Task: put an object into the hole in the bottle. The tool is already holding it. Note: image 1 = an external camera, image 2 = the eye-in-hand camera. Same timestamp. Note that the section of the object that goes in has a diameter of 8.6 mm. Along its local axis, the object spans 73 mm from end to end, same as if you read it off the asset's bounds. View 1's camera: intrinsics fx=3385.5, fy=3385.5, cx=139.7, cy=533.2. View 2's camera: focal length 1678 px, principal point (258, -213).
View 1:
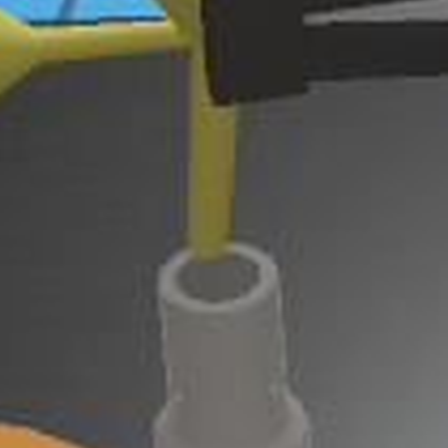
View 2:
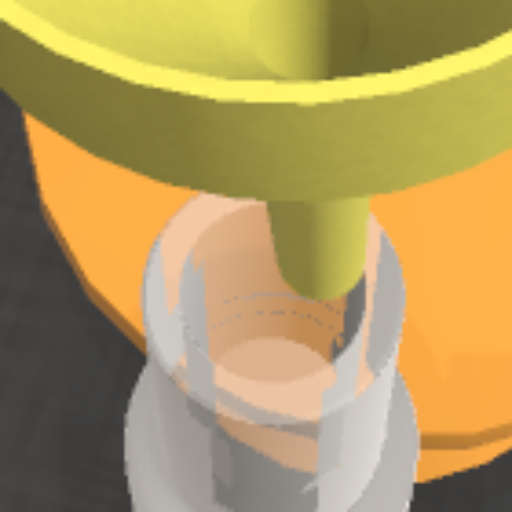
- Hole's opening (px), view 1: (218, 276)
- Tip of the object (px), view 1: (207, 245)
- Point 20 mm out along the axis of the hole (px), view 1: (210, 180)
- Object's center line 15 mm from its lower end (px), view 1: (210, 174)
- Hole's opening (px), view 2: (273, 289)
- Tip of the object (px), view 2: (321, 256)
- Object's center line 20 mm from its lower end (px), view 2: (315, 161)
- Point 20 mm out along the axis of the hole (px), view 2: (274, 173)
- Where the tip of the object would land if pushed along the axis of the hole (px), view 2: (319, 278)
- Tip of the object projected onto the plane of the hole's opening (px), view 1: (208, 265)

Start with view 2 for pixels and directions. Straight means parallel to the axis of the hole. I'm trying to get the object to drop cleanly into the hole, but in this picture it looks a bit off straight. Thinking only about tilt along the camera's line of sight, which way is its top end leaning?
Toward the camera

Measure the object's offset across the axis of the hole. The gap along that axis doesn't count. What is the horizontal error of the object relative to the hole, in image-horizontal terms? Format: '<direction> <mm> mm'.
right 3.6 mm

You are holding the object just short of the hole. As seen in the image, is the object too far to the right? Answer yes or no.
Yes

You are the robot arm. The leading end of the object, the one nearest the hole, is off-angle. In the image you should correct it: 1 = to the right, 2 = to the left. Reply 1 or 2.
2

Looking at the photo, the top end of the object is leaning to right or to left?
left

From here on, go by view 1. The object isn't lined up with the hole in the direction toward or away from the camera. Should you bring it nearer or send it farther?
Nearer

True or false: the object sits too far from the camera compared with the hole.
True
